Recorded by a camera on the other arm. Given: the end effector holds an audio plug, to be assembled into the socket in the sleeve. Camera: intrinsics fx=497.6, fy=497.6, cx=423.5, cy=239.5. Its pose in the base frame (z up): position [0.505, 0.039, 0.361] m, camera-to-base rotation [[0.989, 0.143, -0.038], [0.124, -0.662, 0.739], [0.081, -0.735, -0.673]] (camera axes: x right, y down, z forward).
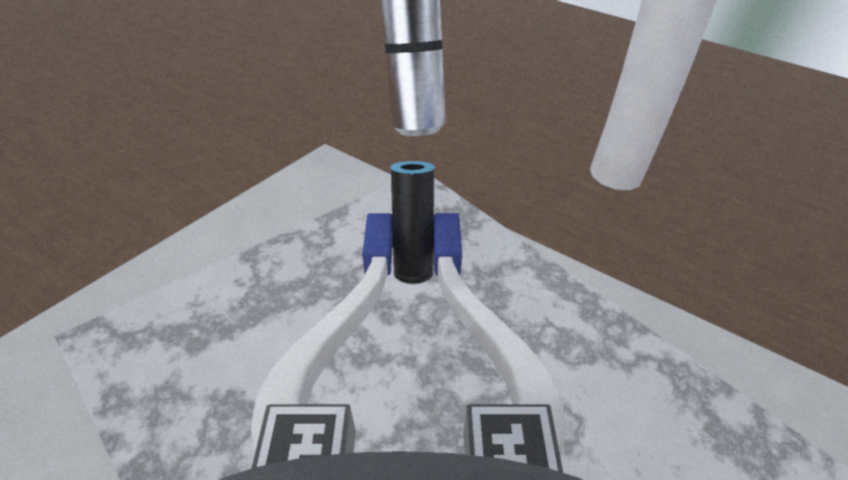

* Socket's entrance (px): (412, 167)
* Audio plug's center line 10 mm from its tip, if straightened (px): (419, 41)
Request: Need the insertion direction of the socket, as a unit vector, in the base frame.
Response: [0.12, -0.31, -0.94]
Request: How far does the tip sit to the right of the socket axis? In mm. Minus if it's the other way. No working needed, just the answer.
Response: 1
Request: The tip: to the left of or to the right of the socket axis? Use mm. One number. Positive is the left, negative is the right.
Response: -1
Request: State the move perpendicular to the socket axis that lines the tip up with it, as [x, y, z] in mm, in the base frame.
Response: [-9.4, 69.7, -24.1]
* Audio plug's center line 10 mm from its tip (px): (413, 41)
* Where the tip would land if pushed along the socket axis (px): (420, 309)
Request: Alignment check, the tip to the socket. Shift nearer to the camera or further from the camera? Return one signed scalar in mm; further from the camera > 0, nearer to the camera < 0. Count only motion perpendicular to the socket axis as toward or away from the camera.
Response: 74
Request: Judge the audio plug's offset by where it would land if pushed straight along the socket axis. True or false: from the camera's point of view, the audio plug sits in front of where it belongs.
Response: True
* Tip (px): (419, 131)
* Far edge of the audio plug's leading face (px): (419, 128)
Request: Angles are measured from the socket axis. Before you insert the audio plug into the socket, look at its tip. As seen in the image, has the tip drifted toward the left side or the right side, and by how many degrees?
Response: The right side, 4 degrees
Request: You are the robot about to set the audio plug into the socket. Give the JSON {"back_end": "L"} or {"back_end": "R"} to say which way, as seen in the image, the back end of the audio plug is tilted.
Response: {"back_end": "L"}
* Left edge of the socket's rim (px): (400, 167)
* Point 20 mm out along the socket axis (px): (411, 91)
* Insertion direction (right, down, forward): [0.00, 0.92, 0.40]
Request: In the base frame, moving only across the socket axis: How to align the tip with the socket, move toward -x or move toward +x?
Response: -x
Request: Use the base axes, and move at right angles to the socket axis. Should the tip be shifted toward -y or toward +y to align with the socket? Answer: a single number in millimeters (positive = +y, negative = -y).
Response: 70
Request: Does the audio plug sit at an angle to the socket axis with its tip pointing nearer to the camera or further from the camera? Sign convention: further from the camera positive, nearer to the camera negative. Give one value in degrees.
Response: 0
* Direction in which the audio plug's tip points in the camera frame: [0.07, 0.91, 0.40]
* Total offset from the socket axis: 74 mm
